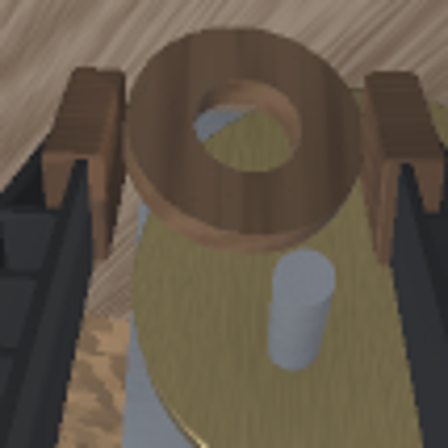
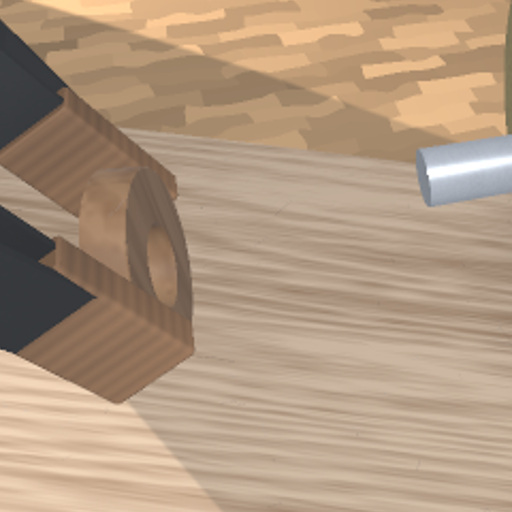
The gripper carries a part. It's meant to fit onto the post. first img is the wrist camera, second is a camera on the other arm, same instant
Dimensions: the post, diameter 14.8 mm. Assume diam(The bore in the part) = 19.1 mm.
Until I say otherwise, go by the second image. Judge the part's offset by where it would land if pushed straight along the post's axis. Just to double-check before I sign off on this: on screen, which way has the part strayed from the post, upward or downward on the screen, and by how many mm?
Downward, 9.6 mm
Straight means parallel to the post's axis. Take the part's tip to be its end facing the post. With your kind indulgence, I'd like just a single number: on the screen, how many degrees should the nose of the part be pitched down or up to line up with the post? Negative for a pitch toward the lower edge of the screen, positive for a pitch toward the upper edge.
+6°
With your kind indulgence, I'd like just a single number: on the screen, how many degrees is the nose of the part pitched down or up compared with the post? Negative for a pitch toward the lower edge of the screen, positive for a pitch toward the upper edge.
-6°
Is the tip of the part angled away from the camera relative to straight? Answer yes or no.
no
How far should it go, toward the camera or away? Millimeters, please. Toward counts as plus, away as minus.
-12.1 mm
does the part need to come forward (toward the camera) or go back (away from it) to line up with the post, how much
back, 12.1 mm
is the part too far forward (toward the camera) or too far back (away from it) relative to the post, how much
too far forward, 12.1 mm
